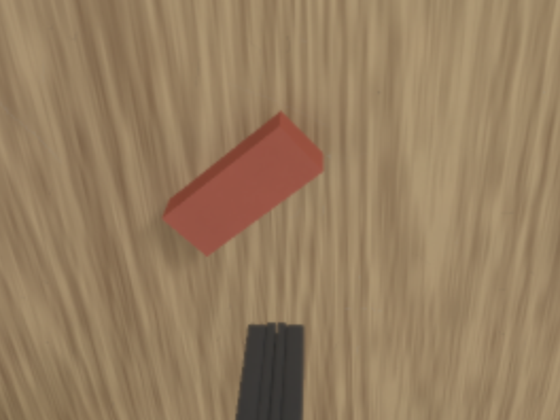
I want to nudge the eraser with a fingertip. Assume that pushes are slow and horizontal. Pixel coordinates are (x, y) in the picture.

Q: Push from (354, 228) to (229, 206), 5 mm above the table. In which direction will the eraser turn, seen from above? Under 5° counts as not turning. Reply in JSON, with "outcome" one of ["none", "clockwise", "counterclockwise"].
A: {"outcome": "clockwise"}
